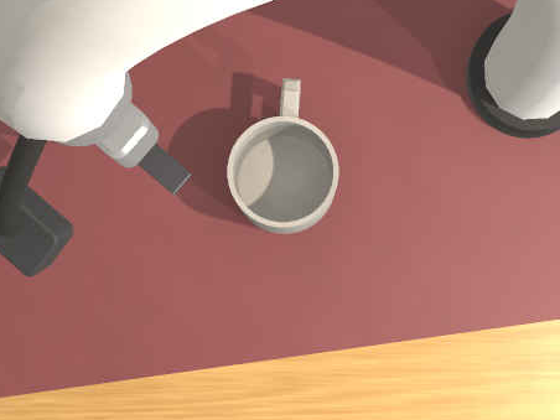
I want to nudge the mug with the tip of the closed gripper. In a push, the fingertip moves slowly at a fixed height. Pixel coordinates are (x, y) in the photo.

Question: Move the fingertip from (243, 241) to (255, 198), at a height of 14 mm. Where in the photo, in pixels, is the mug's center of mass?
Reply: (284, 169)

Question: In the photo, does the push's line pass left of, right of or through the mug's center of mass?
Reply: Left of it

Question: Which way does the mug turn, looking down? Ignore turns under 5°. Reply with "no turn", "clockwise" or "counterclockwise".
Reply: clockwise
